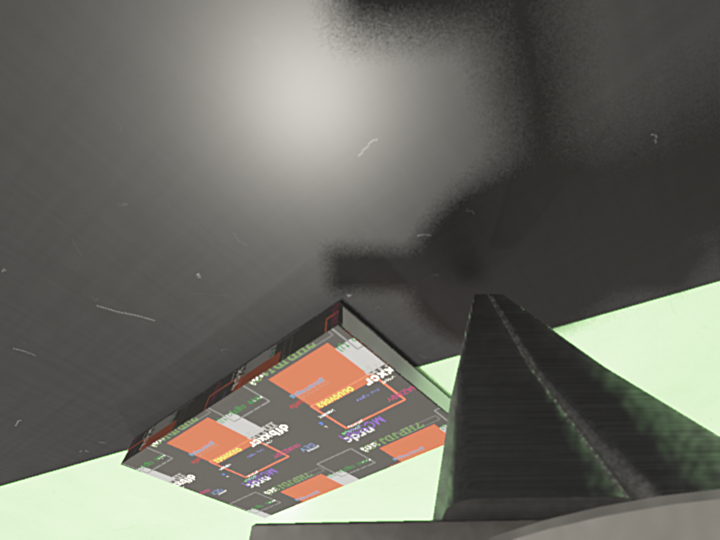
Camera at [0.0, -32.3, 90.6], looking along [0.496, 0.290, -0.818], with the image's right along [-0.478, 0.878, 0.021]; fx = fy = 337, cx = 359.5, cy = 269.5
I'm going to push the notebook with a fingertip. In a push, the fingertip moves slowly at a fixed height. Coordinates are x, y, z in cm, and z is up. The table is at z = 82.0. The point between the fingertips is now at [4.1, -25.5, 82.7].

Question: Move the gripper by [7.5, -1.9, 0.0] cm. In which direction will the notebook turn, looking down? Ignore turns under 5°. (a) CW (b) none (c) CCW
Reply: b

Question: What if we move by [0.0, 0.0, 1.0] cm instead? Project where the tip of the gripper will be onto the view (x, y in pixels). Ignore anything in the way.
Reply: [496, 324]
